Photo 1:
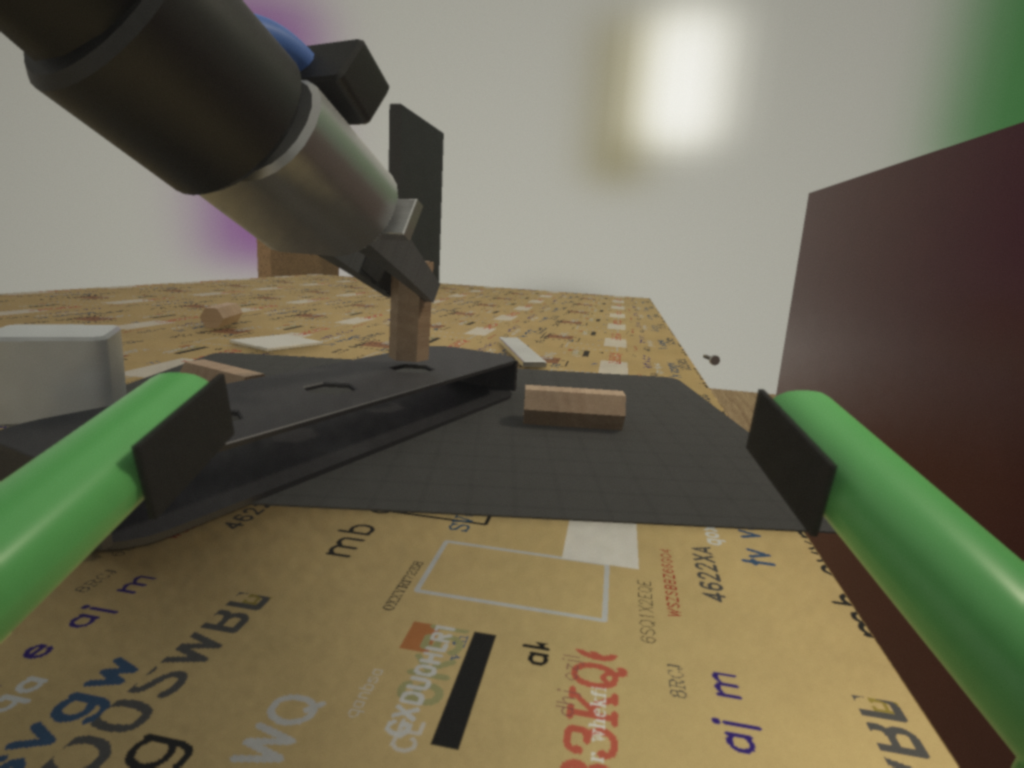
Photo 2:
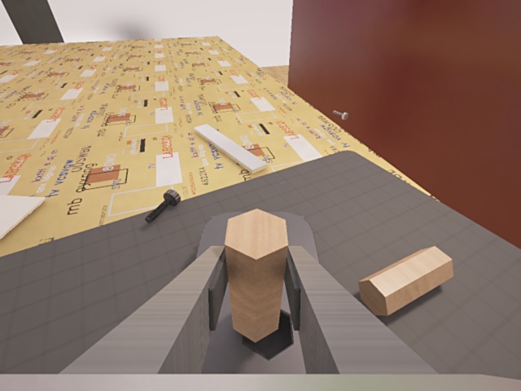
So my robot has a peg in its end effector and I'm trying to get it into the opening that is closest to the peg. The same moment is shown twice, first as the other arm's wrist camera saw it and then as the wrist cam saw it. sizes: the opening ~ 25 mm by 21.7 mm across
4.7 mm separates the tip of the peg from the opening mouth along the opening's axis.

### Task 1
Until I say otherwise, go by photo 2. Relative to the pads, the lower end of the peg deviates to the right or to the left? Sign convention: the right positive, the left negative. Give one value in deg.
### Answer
-1
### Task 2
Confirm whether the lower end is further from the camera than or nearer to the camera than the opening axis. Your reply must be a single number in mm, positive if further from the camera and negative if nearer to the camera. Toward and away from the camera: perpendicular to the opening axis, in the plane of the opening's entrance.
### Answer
+3.5
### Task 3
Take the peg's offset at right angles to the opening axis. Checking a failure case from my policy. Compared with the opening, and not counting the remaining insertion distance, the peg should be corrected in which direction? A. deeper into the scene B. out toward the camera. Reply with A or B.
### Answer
B
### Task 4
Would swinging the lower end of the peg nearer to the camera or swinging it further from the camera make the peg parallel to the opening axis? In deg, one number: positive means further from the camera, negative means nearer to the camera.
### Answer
+1
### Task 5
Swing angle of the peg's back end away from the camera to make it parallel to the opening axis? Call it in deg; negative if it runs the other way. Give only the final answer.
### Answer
-1
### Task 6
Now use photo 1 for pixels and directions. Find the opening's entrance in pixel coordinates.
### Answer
[412, 368]
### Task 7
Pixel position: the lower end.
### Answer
[408, 358]
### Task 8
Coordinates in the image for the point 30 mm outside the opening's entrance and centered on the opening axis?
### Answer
[413, 315]
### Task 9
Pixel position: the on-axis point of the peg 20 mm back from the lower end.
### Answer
[410, 323]
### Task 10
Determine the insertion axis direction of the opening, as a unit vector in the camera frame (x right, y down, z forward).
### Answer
[-0.06, 0.97, 0.22]
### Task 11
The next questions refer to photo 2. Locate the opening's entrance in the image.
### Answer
[267, 328]
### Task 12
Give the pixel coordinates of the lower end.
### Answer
[255, 316]
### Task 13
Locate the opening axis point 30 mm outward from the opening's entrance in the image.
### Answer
[269, 293]
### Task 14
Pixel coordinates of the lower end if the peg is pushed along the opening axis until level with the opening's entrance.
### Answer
[255, 321]
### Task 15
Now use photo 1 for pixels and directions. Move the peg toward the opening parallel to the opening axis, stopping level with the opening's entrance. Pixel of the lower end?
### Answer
[408, 366]
